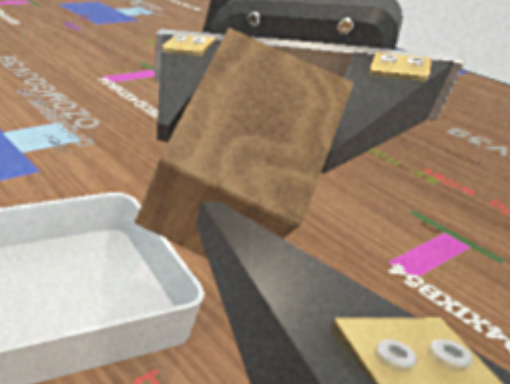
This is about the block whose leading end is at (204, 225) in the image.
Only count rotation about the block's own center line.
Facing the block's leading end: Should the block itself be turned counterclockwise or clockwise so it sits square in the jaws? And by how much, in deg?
20 deg counterclockwise
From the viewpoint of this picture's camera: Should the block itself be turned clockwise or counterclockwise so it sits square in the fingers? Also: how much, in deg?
20 deg counterclockwise
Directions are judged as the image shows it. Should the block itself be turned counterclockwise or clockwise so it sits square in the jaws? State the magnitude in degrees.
20 deg counterclockwise
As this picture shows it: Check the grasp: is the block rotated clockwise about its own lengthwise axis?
Yes
